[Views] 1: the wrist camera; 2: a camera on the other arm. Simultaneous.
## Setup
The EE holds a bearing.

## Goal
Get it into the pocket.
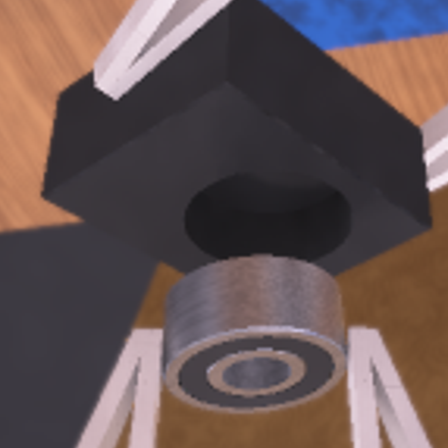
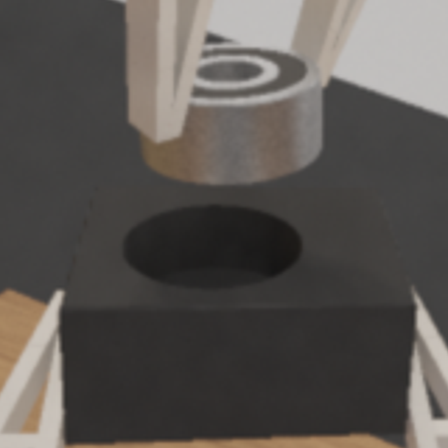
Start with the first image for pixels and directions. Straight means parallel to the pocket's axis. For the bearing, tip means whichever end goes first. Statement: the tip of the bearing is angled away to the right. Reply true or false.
false

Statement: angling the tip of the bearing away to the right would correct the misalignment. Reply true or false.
true

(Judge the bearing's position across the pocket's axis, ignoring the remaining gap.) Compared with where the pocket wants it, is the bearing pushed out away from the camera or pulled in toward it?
Pulled in

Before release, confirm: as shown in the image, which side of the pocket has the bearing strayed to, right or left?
Left

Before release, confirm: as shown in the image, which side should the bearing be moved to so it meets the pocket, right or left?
Right

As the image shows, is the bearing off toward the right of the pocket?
No
